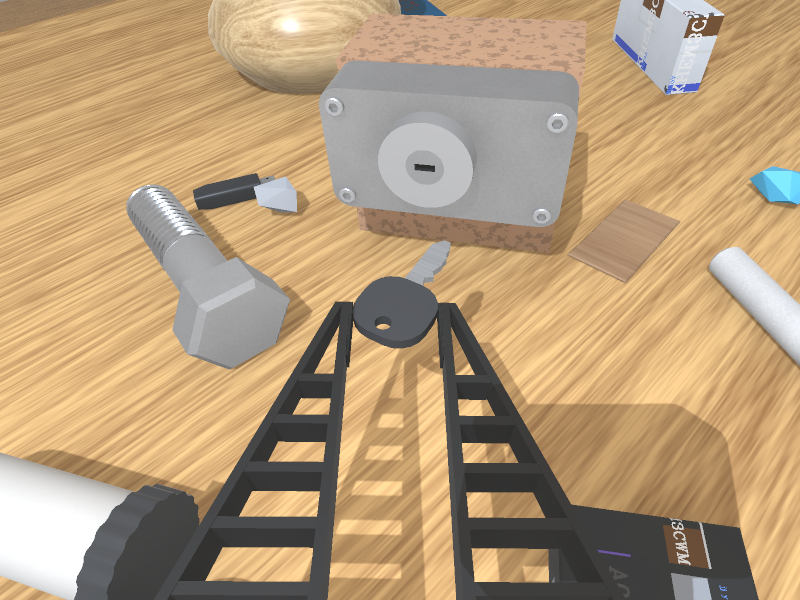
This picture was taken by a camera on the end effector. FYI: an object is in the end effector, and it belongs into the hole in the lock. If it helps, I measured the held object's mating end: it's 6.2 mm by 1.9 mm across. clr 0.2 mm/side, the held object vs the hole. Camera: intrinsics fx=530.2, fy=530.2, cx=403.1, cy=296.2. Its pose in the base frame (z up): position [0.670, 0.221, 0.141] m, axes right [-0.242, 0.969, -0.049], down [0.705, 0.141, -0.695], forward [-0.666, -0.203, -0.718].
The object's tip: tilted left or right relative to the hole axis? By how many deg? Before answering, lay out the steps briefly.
Tip at (447, 244)
30 mm back along its center line: (390, 317)
If it were straight, that would be at (423, 326)
The difference has a component of 33.9 px left
At about 4.26 px/mm, that's 33.9 / 4.26 = 8.0 mm
Its tail end leans asin(8.0 / 30) = 15° that way, so its tip points right
Answer: 15° right
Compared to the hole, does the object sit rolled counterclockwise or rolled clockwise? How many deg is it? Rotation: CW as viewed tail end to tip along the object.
4° clockwise
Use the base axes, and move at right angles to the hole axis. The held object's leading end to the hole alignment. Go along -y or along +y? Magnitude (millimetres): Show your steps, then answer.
Move right ≈ -13.3 mm, along [0.00, 0.96, -0.27]
Move farther from the camera ≈ 0.1 mm, along [0.00, -0.27, -0.96]
y: -13.3 × 0.96 + 0.1 × -0.27 = -12.8 mm
Answer: 12.8 mm -y
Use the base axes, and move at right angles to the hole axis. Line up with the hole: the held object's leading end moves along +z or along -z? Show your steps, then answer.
Move right ≈ -13.3 mm, along [0.00, 0.96, -0.27]
Move farther from the camera ≈ 0.1 mm, along [0.00, -0.27, -0.96]
z: -13.3 × -0.27 + 0.1 × -0.96 = 3.5 mm
Answer: +z
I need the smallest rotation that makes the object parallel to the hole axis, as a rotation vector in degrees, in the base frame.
[0, 0, 16]
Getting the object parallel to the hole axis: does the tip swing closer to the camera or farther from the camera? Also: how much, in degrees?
5° farther
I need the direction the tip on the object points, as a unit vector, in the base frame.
[-0.96, 0.28, 0.00]
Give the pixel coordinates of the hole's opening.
(424, 167)
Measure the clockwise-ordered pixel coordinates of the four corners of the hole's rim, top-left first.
(414, 163), (434, 165), (435, 172), (414, 170)
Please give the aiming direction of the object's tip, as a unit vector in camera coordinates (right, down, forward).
[0.50, -0.64, 0.58]
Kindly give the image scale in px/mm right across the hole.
3.2
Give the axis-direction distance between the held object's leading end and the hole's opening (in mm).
30.0
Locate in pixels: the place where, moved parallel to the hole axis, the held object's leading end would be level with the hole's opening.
(465, 181)
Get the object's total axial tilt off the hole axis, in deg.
16
